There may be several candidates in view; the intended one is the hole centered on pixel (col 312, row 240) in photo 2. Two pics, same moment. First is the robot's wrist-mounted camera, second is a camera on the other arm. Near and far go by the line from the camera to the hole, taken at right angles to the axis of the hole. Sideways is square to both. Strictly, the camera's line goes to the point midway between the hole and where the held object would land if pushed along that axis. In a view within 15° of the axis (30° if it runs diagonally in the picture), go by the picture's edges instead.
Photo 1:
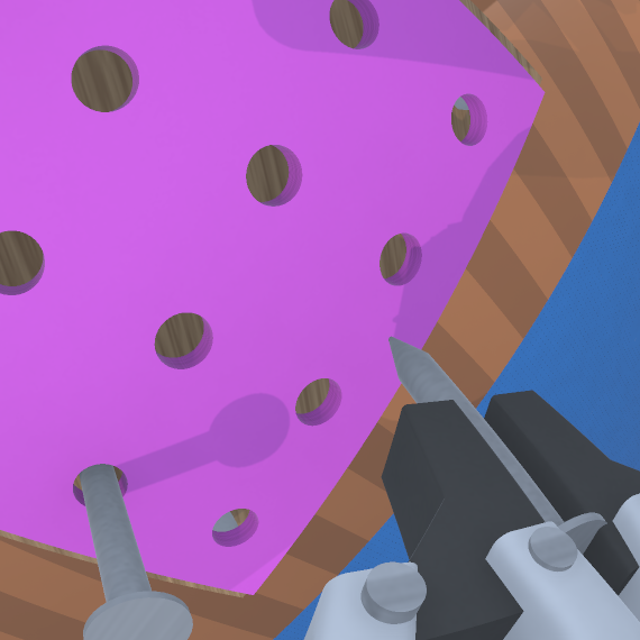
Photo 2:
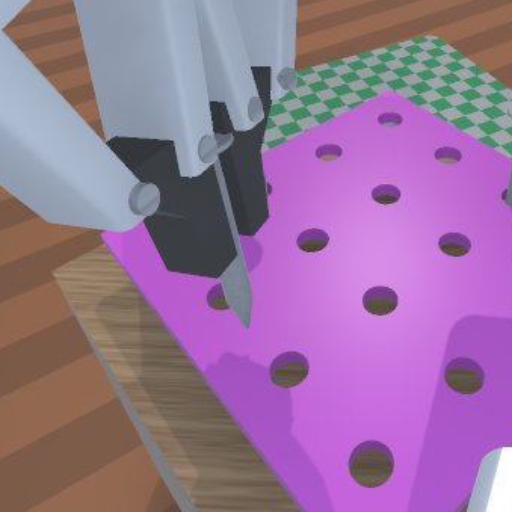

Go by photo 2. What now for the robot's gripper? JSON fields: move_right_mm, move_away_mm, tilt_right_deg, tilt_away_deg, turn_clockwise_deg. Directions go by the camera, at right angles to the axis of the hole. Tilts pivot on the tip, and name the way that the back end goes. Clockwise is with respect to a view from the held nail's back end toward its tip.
{"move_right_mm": 17.8, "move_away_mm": 25.7, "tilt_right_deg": 2, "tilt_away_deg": -11, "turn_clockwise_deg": 0}
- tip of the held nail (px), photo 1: [390, 338]
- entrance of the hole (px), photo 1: [184, 341]
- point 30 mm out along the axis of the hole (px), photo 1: [270, 455]
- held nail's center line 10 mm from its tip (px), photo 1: [420, 374]
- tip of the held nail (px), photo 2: [247, 327]
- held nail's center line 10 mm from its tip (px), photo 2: [238, 291]
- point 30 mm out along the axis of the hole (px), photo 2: [302, 148]
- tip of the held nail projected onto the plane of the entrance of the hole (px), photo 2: [250, 339]
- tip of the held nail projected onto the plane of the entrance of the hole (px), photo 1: [374, 328]
